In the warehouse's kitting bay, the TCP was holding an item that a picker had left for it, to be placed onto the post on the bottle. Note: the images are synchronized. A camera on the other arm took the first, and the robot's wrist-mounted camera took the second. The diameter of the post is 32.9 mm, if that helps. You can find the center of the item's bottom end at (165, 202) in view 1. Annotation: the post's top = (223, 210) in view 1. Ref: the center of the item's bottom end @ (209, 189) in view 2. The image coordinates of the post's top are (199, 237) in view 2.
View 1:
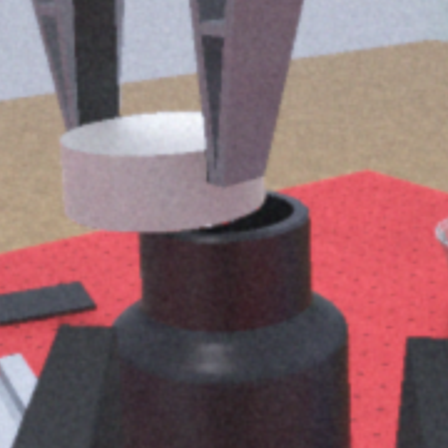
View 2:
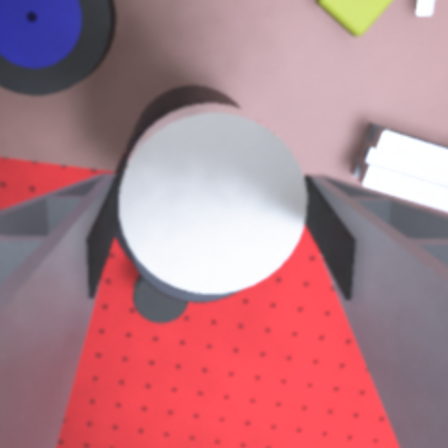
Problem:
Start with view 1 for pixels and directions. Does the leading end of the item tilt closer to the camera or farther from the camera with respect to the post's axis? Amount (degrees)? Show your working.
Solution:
If it were straight, the item would be seen about 74° from end-on
It's seen about 74° from end-on
Its back end leans 74 - 74 = 0°
So: 0 degrees

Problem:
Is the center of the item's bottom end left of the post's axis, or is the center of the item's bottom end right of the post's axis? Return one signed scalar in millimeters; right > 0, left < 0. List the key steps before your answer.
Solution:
Leading end at (165, 202), post at (223, 210)
Gap along the axis ≈ 4.0 mm
Pushed straight on, it lands at (166, 224)
Its miss has a component of 57.8 px left
Scale that way ≈ 5.36 px/mm
Offset = 57.8 / 5.36 = 10.8 mm
So: -10.8

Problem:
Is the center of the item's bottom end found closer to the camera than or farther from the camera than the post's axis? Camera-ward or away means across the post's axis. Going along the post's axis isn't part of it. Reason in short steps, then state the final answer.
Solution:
View 1: leading end at (165, 202), post at (223, 210)
View 2: leading end at (209, 189), post at (199, 237)
Let g be the gap along the axis, d the offset away from view 1's camera, and s the offset to the right in view 1
s ≈ -10.8 mm
In view 1 it looks 1.9 mm out along the axis: 0.96 g + 0.29 d + 0.01 s = 1.9
In view 2 it looks 2.9 mm across the axis (right is positive): 0.72 d - 0.69 s = 2.9
Solving: g = 4.0 mm, d = -6.3 mm
So: Closer
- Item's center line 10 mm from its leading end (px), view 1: (162, 149)
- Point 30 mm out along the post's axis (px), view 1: (217, 54)
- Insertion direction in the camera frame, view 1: [0.04, 0.99, 0.11]
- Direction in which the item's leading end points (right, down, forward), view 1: [0.05, 0.99, 0.10]
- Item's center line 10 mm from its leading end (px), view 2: (212, 202)
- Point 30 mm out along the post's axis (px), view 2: (203, 293)
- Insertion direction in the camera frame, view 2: [0.01, -0.28, 0.96]
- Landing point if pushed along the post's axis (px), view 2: (208, 184)

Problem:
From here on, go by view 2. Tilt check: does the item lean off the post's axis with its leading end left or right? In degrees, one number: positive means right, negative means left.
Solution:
-1
